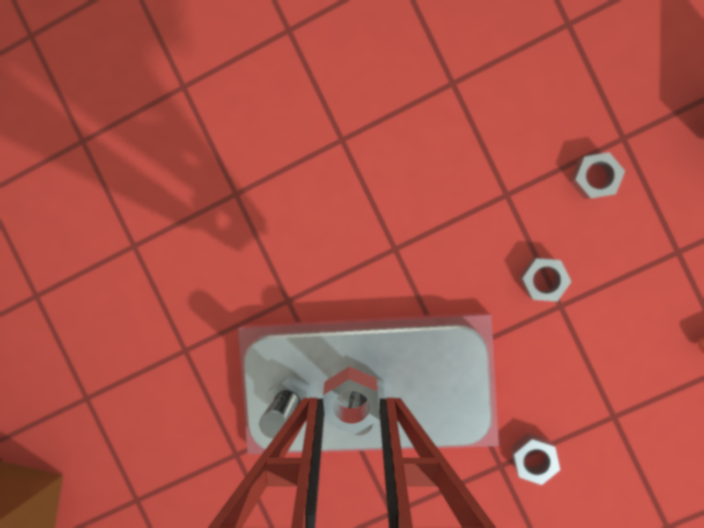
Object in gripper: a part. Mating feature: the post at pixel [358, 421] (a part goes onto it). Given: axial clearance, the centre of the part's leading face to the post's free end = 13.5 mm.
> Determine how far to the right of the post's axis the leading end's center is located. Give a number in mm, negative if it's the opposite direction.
-4
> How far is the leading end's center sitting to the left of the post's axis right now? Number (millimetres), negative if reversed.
4
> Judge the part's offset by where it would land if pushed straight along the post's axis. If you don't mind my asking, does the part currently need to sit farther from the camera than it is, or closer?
farther
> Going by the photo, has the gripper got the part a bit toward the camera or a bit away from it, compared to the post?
A bit toward the camera, 11 mm.
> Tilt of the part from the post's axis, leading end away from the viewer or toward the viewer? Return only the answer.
Toward
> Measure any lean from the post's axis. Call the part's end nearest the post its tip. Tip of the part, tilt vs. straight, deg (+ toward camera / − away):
13°
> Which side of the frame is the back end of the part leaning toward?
Right
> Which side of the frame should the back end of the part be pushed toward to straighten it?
Left
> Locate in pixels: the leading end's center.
(351, 392)
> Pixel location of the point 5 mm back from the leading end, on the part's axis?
(351, 403)
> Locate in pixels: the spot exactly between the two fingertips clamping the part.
(352, 404)
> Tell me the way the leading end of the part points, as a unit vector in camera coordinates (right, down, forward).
[0.00, -0.30, 0.96]
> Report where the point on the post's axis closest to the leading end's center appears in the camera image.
(354, 439)
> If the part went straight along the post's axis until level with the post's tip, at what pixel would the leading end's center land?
(355, 379)
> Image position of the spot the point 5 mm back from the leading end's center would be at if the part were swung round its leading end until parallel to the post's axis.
(349, 398)
